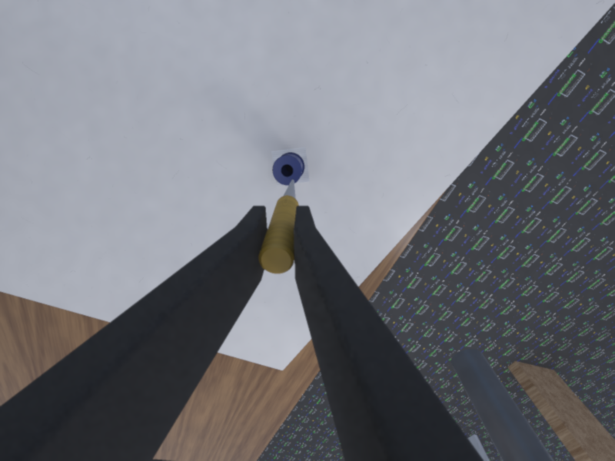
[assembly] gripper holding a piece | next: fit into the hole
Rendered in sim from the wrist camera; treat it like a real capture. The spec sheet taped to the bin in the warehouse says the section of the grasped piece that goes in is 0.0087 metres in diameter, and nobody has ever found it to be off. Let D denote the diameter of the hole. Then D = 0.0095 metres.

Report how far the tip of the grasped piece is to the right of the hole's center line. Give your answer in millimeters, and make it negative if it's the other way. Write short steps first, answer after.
Leading end at (292, 180), hole at (287, 170)
Gap along the axis ≈ 24.7 mm
Pushed straight in, it lands at (294, 177)
Its miss has a component of 7.1 px to the right
Scale that way ≈ 1.31 px/mm
Offset = 7.1 / 1.31 = 5.4 mm
Answer: +5.4
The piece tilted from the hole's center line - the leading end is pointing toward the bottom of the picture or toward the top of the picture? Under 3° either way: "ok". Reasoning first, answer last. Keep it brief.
Leading end at (292, 180)
50 mm back along its center line: (287, 205)
If it were straight, that would be at (288, 192)
The difference has a component of 13.8 px toward the bottom of the picture
At about 2.01 px/mm, that's 13.8 / 2.01 = 6.9 mm
Its tail end leans asin(6.9 / 50) = 8° that way, so its leading end points toward the top of the picture
Answer: Up
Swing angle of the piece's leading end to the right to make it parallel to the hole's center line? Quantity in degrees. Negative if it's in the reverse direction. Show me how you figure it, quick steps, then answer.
Leading end at (292, 180)
50 mm back along its center line: (287, 205)
If it were straight, that would be at (288, 192)
The difference has a component of 0.8 px to the left
At about 2.03 px/mm, that's 0.8 / 2.03 = 0.4 mm
Its tail end leans asin(0.4 / 50) = 0° that way
Answer: 0
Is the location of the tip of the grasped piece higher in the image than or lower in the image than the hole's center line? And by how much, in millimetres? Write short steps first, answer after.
Leading end at (292, 180), hole at (287, 170)
Gap along the axis ≈ 24.7 mm
Pushed straight in, it lands at (294, 177)
Its miss has a component of 6.6 px toward the bottom of the picture
Scale that way ≈ 1.33 px/mm
Offset = 6.6 / 1.33 = 5.0 mm
Answer: 5.0 mm lower
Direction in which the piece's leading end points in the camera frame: [0.00, -0.43, 0.90]
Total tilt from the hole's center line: 8°
